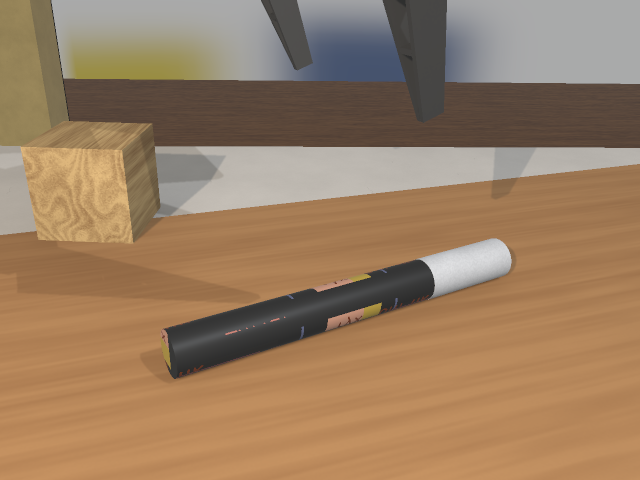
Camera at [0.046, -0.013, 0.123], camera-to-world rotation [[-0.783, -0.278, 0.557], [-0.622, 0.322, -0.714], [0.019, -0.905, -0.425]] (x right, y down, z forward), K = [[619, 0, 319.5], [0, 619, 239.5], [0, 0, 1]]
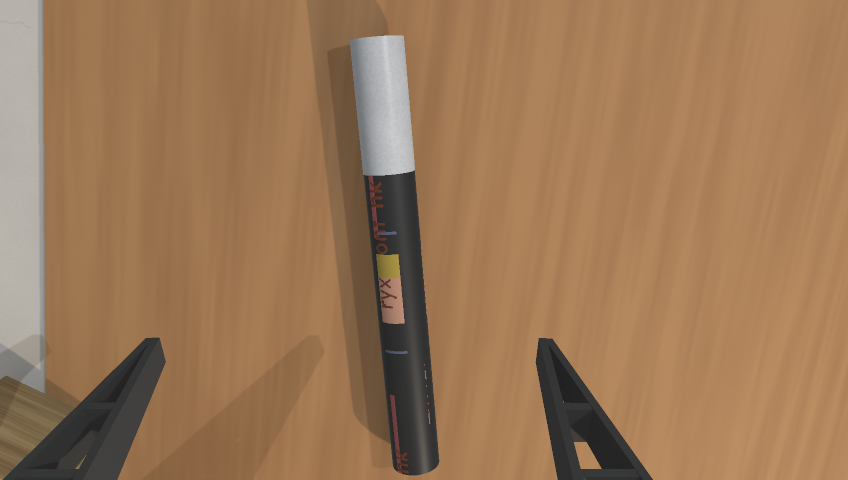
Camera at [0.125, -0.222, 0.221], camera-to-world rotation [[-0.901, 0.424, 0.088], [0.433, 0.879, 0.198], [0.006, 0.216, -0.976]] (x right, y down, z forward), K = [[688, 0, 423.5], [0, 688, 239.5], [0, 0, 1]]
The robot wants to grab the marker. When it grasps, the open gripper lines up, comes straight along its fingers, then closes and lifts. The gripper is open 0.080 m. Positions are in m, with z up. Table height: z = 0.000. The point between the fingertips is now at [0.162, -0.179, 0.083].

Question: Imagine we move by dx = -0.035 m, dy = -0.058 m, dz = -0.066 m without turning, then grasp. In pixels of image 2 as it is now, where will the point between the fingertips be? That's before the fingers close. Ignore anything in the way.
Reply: [390, 43]

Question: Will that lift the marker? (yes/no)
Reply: no
